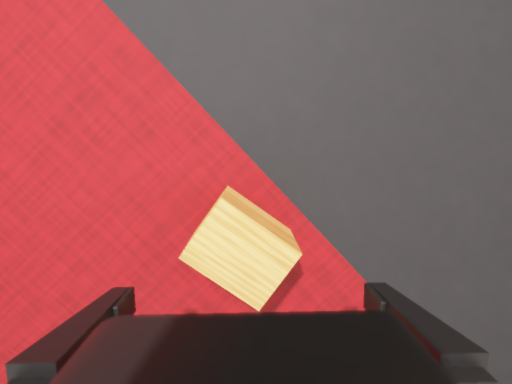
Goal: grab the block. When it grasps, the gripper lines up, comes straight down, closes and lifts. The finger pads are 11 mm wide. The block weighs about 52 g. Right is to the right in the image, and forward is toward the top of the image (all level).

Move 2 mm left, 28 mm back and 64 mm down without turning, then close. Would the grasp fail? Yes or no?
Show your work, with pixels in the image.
Open fingertips: (172, 290) and (320, 288)
Their height above the table: 15 mm
Way in: clear.
The fingers overlap it by 32 mm from their tips.
They only catch its edge, so the first finger pushes it aside.
Answer: Yes
